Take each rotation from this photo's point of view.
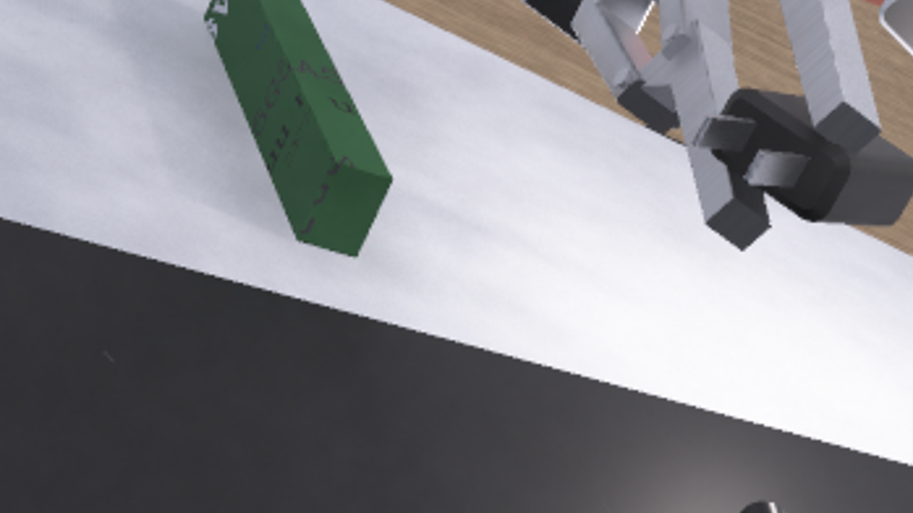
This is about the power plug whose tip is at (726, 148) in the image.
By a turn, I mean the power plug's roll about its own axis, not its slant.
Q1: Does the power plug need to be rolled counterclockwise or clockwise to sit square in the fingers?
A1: Clockwise
